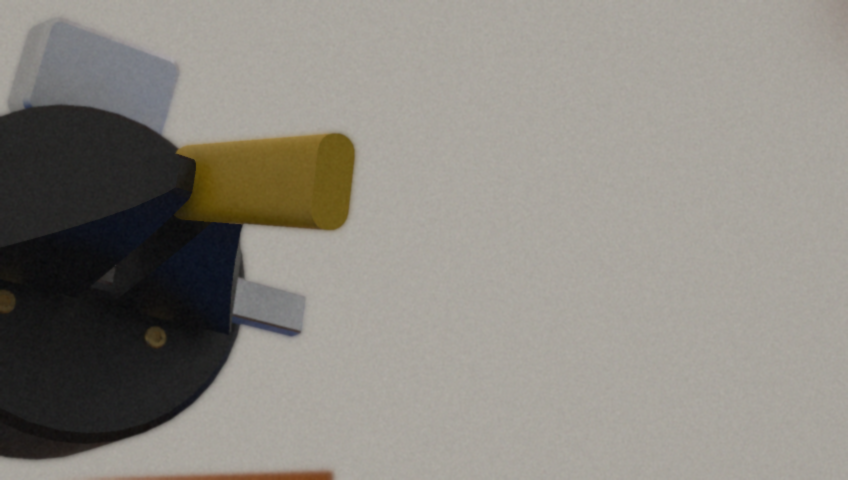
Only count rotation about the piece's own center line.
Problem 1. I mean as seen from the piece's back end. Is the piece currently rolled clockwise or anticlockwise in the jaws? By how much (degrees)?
9° clockwise
